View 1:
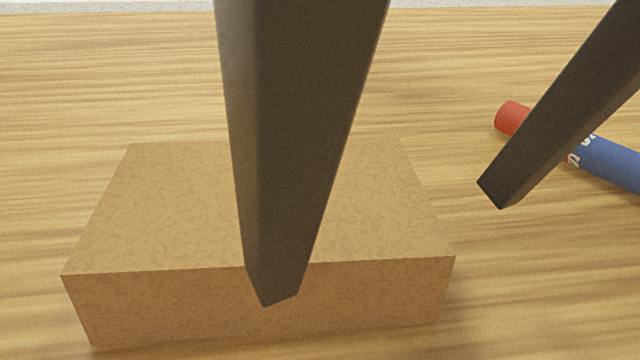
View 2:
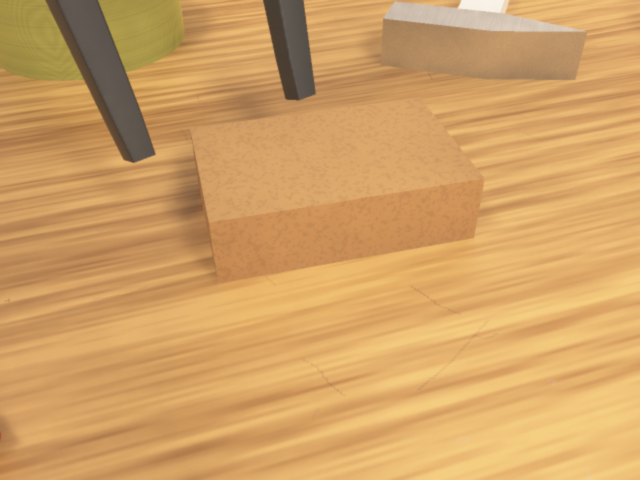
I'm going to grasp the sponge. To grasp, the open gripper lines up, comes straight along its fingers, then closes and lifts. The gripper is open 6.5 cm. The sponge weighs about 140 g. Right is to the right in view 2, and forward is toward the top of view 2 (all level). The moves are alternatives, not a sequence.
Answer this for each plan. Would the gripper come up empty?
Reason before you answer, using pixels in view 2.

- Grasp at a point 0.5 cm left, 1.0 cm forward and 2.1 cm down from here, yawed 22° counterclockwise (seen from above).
Open fingertips: (170, 196) and (262, 123)
Their height above the table: 1.0 cm
Way in: clear.
The fingers overlap it by 1.8 cm from their tips.
They meet a corner or a slope.
That's too steep for friction to hold.
Answer: Yes.

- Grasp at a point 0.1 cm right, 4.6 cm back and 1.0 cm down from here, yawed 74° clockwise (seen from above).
Open fingertips: (151, 184) and (290, 249)
Their height above the table: 2.1 cm
Way in: clear.
The fingers overlap it by 0.9 cm from their tips.
They meet a corner or a slope.
That's too steep for friction to hold.
Answer: Yes.
